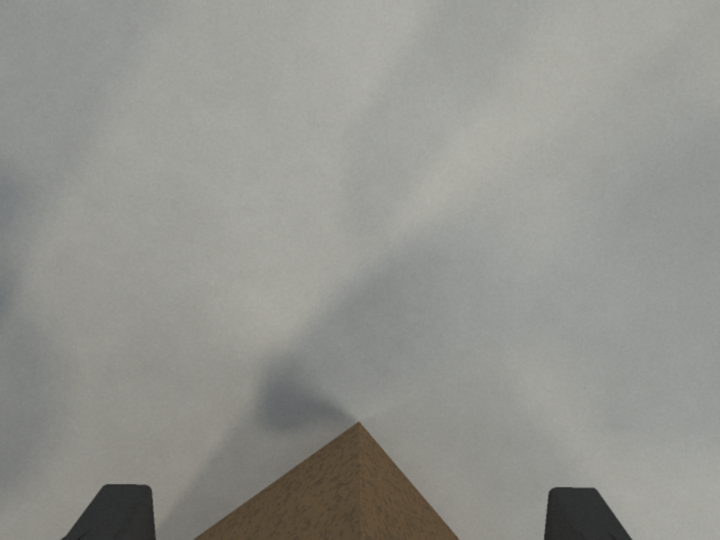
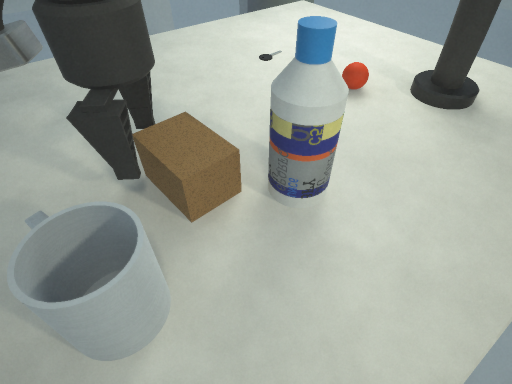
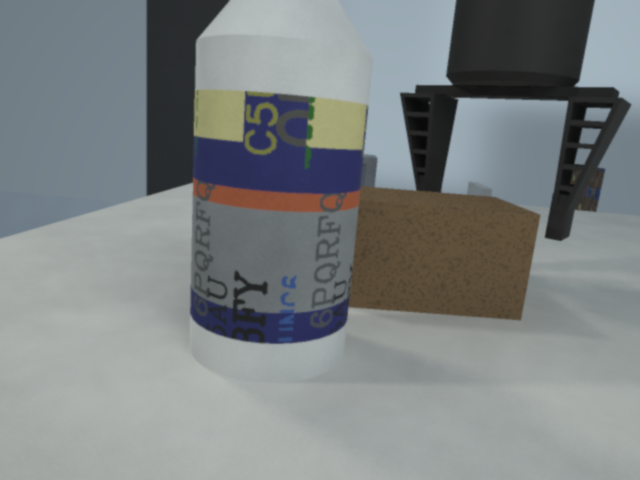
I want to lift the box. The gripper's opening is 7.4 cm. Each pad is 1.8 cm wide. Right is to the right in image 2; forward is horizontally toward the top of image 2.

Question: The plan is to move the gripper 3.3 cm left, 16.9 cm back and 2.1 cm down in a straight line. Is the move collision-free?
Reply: No
